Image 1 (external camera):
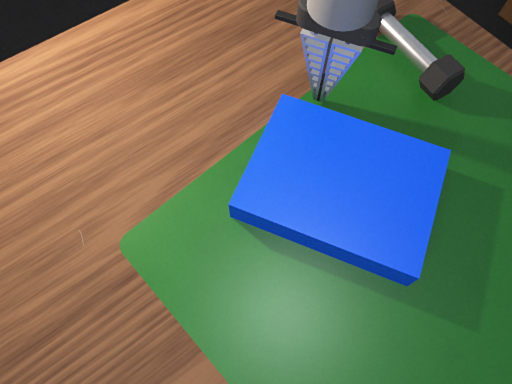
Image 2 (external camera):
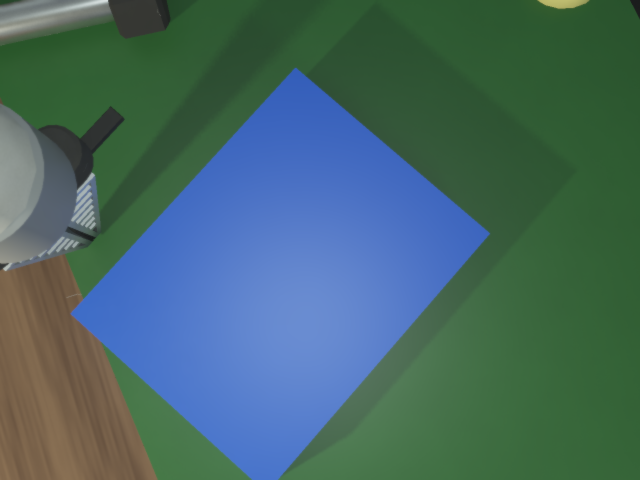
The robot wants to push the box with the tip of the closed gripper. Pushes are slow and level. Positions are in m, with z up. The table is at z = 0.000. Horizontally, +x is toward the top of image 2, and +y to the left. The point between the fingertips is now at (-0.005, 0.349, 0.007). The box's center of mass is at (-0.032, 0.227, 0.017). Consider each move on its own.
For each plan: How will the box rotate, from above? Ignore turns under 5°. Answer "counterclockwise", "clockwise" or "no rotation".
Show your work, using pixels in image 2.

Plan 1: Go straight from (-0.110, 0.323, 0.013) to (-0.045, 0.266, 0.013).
Center of mass: (282, 275)
Path: (123, 404) to (219, 297)
Looking along the push, its line passes 0.021 m left of the center of mass.
Pushing on the left turns it clockwise.
Answer: clockwise

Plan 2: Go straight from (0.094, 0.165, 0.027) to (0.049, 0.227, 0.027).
Center of mass: (282, 275)
Path: (383, 70) to (281, 142)
Looking along the push, its line passes 0.066 m right of the center of mass.
Pushing on the right turns it counterclockwise.
Answer: counterclockwise
